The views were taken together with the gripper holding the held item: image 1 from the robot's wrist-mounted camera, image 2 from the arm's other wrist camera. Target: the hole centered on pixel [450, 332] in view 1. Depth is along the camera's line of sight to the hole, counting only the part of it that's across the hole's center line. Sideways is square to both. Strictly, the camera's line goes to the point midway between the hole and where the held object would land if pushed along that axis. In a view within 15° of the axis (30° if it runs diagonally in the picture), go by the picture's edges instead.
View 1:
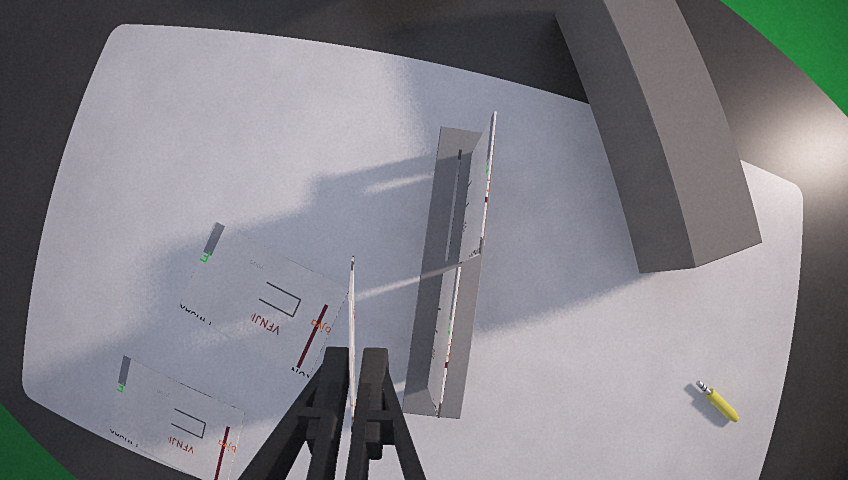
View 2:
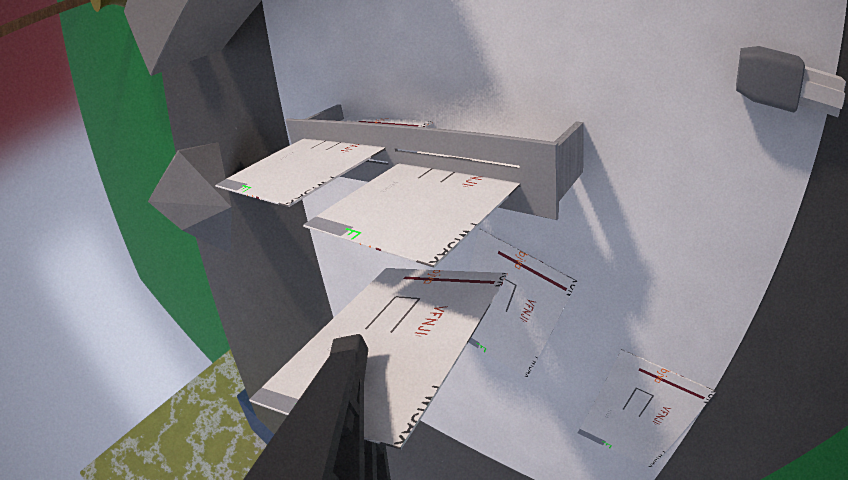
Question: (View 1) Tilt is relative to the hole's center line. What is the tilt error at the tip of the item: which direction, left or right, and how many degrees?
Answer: Left, 5.3°

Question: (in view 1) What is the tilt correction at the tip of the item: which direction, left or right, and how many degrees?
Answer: Right, 5.3°

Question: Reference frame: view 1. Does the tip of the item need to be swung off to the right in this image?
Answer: Yes.

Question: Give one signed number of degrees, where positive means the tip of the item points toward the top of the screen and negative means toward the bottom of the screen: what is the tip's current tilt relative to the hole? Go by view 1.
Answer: 12.0

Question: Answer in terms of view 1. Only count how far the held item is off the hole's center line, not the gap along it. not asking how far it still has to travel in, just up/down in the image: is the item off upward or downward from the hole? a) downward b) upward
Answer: b

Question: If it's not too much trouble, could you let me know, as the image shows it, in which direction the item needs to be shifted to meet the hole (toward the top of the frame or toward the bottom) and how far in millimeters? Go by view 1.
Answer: Toward the bottom of the frame, 8 mm

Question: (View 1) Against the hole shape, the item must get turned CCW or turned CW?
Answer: CW

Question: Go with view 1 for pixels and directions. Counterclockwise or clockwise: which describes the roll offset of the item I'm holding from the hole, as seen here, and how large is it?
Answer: Counterclockwise, 7.6°.

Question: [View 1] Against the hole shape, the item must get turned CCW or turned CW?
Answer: CW

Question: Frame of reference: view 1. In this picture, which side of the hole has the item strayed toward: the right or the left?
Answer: It has strayed toward the left.
